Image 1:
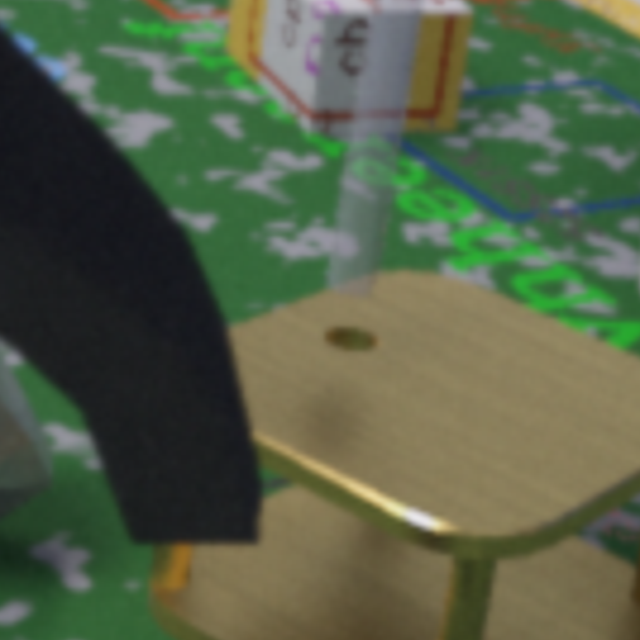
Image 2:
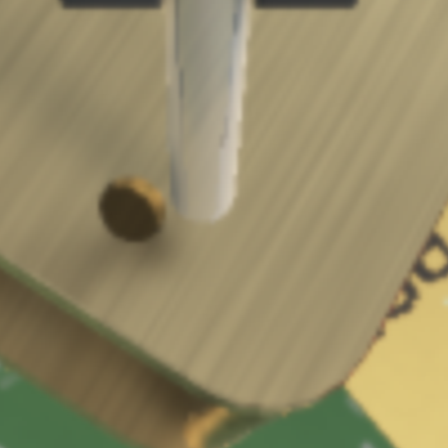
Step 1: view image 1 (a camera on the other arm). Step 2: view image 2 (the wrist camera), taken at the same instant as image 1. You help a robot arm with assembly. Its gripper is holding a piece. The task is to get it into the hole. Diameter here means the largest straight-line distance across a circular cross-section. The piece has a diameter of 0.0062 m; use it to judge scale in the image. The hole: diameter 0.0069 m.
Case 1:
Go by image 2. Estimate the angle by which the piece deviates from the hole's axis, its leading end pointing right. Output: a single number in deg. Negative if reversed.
16
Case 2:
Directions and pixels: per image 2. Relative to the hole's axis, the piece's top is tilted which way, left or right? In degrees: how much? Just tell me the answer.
left, 16°
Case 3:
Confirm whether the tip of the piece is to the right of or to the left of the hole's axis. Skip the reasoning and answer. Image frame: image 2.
right
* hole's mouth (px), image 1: [351, 338]
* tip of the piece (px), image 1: [350, 291]
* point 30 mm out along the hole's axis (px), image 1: [382, 118]
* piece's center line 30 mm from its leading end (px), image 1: [390, 48]
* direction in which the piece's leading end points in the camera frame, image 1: [-0.17, 0.96, 0.22]
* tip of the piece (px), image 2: [202, 191]
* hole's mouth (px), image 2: [132, 209]
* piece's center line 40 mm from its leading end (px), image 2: [206, 35]
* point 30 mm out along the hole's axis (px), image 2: [222, 110]
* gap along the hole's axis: 8.8 mm
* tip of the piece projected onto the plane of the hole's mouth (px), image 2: [177, 216]
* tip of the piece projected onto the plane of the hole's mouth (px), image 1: [342, 353]
